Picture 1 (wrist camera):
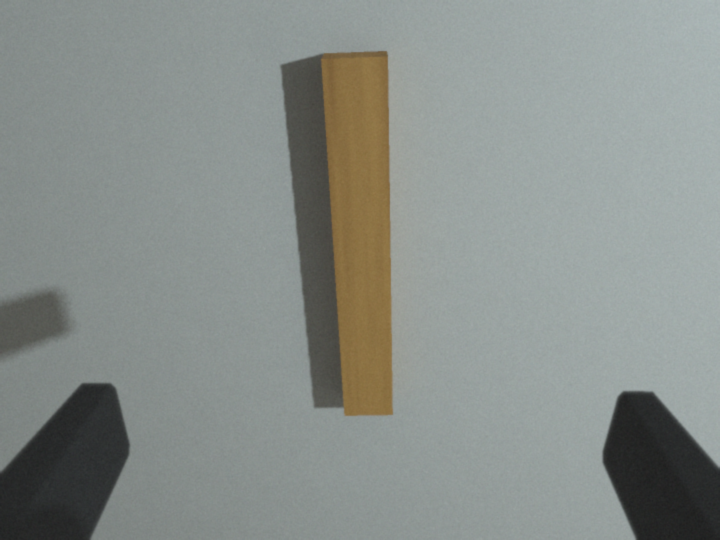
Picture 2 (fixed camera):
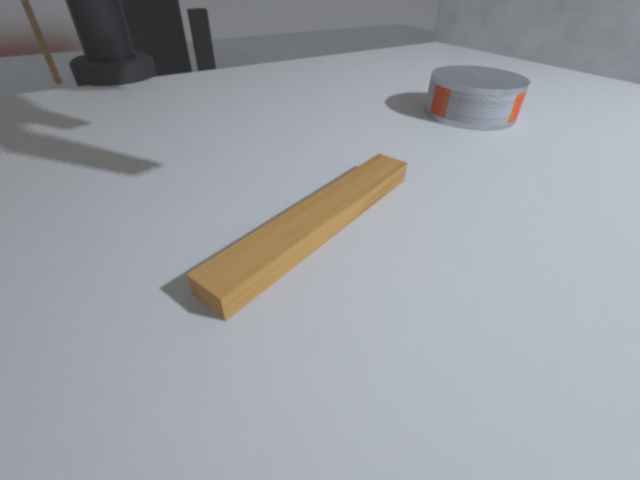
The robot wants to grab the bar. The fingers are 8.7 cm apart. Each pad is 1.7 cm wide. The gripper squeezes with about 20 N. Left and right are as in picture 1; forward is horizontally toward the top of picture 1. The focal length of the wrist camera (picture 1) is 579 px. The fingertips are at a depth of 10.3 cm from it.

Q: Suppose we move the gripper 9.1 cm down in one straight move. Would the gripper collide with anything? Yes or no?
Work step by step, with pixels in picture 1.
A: Path of the gripper's tip: [365, 420] to [367, 220]
Height above the table: 13.4 cm to 4.3 cm
Nothing is in the way.
Answer: No
